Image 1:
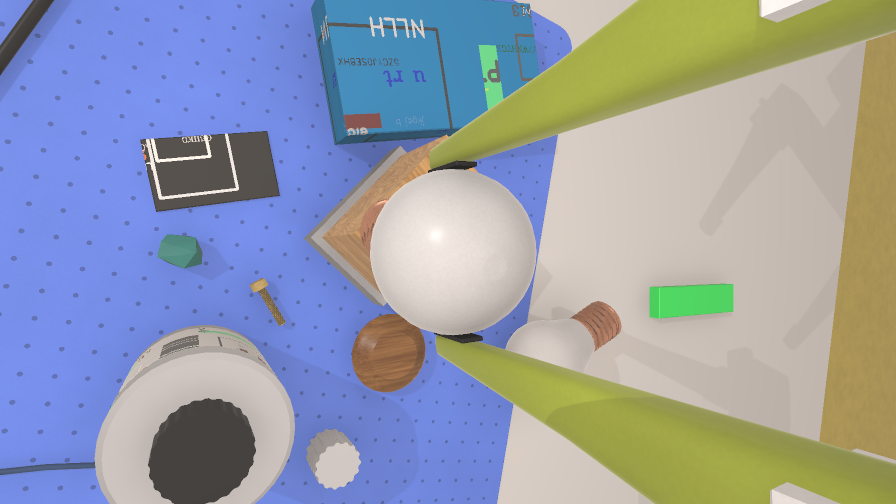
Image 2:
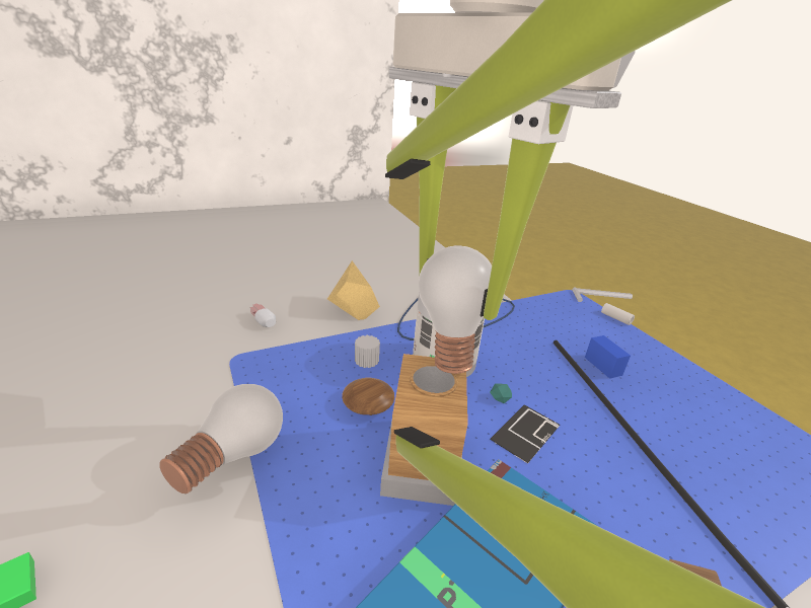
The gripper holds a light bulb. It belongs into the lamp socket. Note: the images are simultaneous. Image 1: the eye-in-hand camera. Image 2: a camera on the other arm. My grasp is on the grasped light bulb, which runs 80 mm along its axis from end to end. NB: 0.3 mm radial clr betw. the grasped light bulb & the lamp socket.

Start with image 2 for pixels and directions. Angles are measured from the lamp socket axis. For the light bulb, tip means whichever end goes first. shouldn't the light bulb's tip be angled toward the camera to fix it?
no
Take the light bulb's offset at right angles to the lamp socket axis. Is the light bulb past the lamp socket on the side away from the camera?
Yes
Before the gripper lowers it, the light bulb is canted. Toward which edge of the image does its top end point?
Left
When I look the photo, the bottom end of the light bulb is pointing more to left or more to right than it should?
right
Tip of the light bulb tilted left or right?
Right
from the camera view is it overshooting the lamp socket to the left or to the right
to the right
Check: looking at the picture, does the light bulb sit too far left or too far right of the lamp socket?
Too far right
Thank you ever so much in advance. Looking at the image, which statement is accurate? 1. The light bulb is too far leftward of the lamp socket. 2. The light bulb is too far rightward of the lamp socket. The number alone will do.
2
